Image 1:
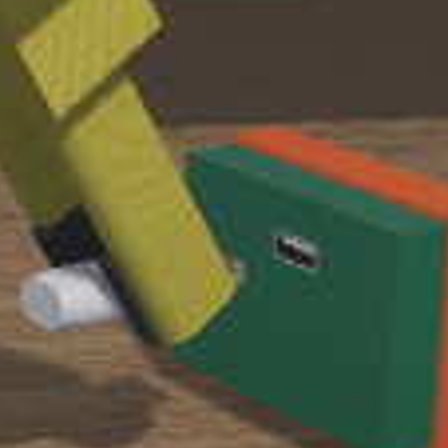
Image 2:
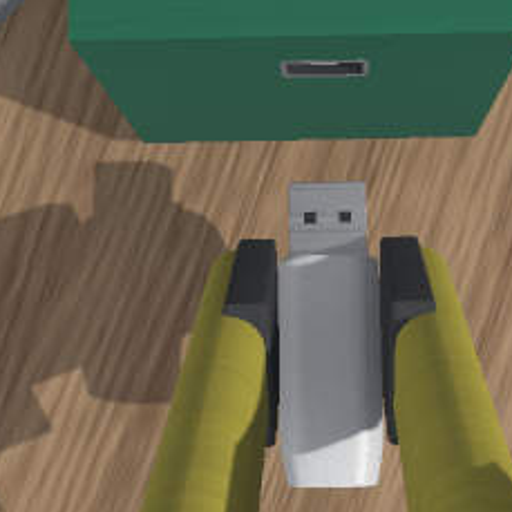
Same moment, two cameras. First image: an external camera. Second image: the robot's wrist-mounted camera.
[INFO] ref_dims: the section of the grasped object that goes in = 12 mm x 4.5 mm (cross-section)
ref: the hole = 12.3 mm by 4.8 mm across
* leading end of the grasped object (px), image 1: [226, 265]
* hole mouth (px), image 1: [295, 250]
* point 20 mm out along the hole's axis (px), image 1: [222, 266]
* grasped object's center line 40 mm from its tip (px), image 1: [68, 298]
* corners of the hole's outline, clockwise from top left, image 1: [276, 231], [316, 247], [314, 270], [275, 253]
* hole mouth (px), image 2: [324, 68]
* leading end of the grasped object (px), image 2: [327, 185]
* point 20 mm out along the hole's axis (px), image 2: [327, 190]
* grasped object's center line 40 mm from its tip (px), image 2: [331, 441]
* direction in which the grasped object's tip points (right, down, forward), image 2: [-0.02, -0.99, 0.11]
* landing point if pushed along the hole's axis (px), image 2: [324, 69]
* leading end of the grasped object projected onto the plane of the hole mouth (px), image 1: [295, 251]

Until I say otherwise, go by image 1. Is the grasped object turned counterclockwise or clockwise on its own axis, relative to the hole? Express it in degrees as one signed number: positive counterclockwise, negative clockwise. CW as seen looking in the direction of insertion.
0

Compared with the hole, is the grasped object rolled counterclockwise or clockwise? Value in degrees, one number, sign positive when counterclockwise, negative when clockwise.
0

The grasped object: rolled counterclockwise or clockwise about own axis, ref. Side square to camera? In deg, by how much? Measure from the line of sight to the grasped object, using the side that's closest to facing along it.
clockwise, 24°

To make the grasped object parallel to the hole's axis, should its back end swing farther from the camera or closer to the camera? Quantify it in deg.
0°
